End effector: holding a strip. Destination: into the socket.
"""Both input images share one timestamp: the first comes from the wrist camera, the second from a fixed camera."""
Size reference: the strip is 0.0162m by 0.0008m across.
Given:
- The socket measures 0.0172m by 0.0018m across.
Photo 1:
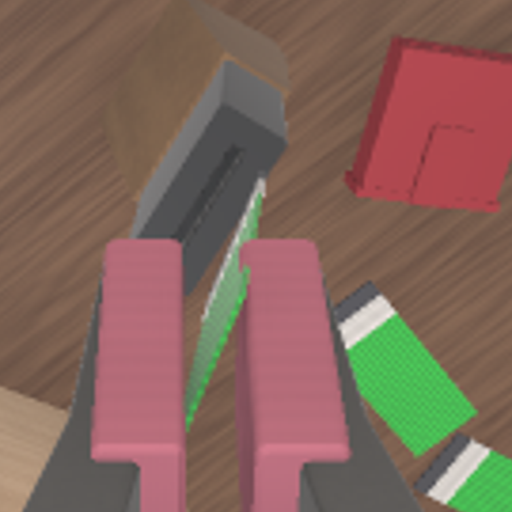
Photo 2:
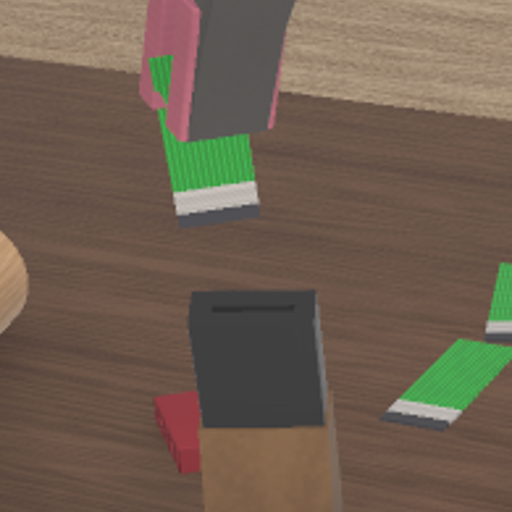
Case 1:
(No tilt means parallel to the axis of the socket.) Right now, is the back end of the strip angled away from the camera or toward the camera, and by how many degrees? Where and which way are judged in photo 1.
Toward the camera, 3 degrees
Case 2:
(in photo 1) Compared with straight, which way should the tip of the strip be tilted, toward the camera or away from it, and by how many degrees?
Toward the camera, 3°
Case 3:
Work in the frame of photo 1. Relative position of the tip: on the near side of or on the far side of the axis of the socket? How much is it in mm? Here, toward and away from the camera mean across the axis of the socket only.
Near side, 2.9 mm
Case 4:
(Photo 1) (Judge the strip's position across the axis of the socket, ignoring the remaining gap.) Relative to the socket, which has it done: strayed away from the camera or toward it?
toward
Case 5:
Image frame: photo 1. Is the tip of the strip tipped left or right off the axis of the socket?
Right
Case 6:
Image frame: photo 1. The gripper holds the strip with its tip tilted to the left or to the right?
The tip is tilted to the right.
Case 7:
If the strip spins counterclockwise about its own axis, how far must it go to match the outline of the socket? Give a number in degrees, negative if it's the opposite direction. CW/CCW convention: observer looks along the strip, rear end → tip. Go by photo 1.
-10
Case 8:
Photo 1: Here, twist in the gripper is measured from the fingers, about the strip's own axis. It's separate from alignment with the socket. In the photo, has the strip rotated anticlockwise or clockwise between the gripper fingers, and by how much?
It has rotated 21° clockwise between the fingers.
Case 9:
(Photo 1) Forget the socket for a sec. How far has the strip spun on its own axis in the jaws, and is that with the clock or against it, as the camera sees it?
21 degrees with the clock
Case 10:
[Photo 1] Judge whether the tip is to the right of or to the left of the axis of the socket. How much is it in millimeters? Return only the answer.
Right, 4.4 mm
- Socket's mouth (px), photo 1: x=204, y=202
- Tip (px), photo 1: x=237, y=234
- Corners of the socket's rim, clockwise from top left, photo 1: x=232, y=145, x=244, y=152, x=176, y=257, x=165, y=251
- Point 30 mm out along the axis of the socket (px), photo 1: x=195, y=281
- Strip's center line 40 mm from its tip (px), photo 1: x=211, y=355
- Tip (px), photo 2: x=220, y=221
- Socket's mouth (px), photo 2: x=252, y=307
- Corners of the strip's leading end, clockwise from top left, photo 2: x=179, y=226, x=260, y=214, x=260, y=216, x=179, y=229
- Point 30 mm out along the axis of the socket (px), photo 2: x=238, y=196
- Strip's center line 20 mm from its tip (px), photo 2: x=207, y=149
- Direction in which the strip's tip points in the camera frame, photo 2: [0.08, 0.66, 0.75]
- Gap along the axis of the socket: 21.1 mm
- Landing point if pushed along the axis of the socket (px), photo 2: x=230, y=299
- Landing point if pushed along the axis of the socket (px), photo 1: x=239, y=183
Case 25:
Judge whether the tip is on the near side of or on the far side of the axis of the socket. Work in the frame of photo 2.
Far side
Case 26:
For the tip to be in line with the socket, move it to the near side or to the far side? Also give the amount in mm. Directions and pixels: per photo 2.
Near side, 3.3 mm
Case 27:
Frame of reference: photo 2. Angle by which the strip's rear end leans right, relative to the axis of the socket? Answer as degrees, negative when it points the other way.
-2
